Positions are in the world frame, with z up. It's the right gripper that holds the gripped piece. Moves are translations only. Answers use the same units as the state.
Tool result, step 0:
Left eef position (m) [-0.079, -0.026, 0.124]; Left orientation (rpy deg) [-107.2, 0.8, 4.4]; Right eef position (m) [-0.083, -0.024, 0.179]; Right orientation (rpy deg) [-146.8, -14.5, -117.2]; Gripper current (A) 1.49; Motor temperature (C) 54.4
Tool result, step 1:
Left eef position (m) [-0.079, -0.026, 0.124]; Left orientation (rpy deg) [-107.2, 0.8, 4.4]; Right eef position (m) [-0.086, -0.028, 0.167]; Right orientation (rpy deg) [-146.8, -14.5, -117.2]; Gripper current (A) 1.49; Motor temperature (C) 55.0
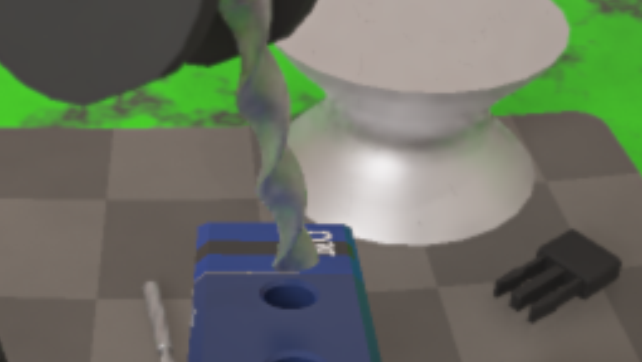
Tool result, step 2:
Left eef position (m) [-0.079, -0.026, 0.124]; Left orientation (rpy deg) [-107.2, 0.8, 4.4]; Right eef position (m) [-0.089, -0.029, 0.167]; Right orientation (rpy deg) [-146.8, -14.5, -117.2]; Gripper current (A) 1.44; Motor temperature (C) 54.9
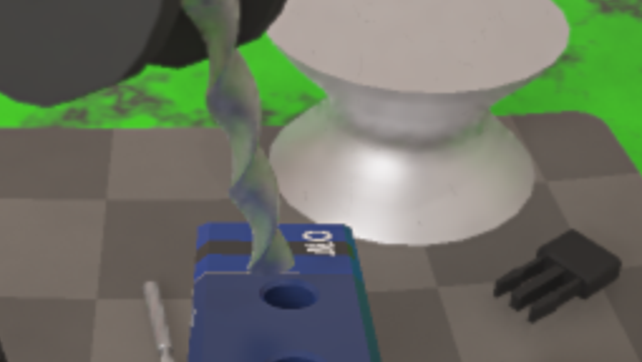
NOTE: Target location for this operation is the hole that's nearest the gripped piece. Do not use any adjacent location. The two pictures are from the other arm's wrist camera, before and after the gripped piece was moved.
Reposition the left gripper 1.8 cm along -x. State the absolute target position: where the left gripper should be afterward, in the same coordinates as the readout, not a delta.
[-0.097, -0.026, 0.124]
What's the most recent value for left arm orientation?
[-107.2, 0.8, 4.4]
